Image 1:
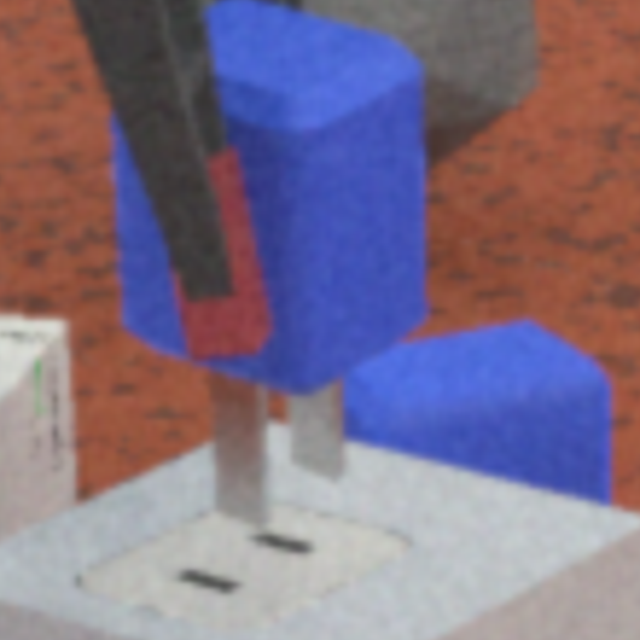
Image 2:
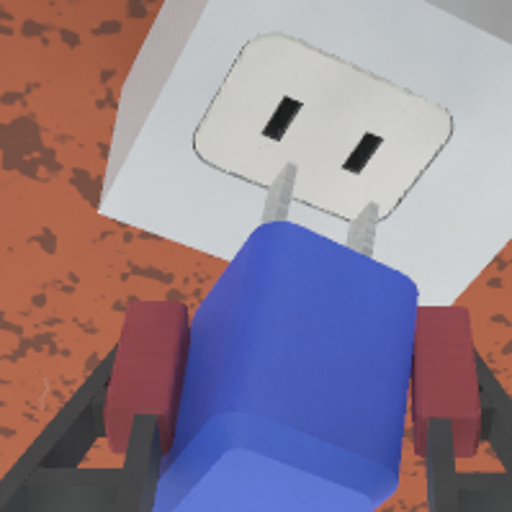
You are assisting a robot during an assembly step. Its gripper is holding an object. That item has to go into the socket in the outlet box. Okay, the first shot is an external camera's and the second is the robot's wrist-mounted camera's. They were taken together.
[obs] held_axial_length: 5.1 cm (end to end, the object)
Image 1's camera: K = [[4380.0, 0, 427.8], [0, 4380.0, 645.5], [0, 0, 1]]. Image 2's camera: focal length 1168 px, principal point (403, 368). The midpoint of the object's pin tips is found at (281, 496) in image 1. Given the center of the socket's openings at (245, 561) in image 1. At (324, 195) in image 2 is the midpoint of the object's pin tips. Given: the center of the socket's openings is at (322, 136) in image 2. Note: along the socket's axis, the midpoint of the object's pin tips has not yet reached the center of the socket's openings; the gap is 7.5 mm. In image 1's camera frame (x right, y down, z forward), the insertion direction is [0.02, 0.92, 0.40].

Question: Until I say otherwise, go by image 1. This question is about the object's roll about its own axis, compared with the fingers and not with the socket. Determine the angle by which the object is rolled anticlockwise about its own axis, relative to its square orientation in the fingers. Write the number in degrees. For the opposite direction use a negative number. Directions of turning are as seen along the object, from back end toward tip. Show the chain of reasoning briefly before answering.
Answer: Across its tip, its midline runs from (258, 488) to (304, 505)
Square in the fingers, that would run from (252, 494) to (310, 498)
So it's rolled about 27° clockwise
So: -27
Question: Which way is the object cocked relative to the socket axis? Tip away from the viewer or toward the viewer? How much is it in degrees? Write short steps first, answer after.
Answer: If it were straight, the object would be seen about 68° from end-on
It's seen about 62° from end-on
Its back end leans 68 - 62 = 6° toward the viewer, so its tip points away from the viewer
So: away, 6°
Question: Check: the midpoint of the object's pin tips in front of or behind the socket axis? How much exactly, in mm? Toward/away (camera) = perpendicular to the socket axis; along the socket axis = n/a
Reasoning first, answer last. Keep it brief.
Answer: Image 1: tip at (281, 496), socket at (245, 561)
Image 2: tip at (324, 195), socket at (322, 136)
Let g be the gap along the axis, d the offset away from image 1's camera, and s the offset to the right in image 1
s ≈ 4.1 mm
In image 1 it looks 6.7 mm out along the axis: 0.92 g + 0.38 d = 6.7
In image 2 it looks 0.4 mm across the axis (right is positive): 0.97 d + 0.23 s = 0.4
Solving: g = 7.5 mm, d = -0.6 mm
So: in front, 0.6 mm
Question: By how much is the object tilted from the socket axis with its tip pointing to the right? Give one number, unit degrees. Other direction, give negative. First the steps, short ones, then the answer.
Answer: Tip at (281, 496)
50 mm back along its center line: (264, 57)
If it were straight, that would be at (265, 38)
The difference has a component of 1.6 px to the left
At about 9.93 px/mm, that's 1.6 / 9.93 = 0.2 mm
Its back end leans asin(0.2 / 50) = 0° that way
So: 0
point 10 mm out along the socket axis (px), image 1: (241, 474)
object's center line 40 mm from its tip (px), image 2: (280, 430)
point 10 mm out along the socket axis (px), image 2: (321, 185)
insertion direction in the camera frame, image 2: [-0.03, -0.78, 0.63]
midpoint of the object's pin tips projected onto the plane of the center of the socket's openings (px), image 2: (325, 159)
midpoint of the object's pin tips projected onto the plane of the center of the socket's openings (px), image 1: (283, 562)
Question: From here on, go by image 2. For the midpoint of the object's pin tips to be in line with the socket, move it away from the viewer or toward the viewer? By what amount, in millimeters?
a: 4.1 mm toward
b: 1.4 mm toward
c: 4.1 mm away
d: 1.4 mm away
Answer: a
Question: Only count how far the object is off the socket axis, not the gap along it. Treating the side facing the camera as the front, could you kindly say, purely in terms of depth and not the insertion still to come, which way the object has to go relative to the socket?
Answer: Toward the front
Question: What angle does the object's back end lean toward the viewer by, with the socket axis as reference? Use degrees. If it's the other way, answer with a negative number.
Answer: -1
